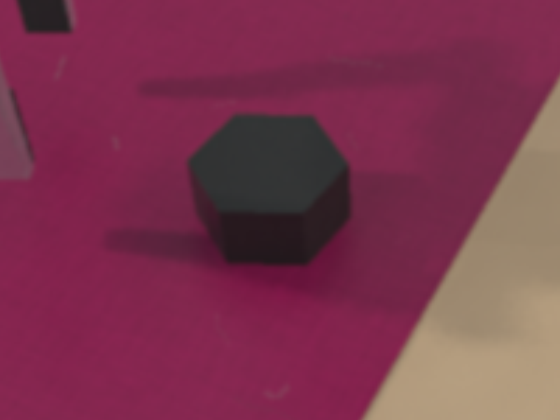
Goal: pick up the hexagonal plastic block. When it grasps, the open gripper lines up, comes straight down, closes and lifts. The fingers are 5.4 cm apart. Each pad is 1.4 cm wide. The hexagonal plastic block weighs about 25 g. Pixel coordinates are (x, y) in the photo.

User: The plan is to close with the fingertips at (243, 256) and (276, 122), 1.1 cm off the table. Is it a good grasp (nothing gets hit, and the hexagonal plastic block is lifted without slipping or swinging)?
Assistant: Yes
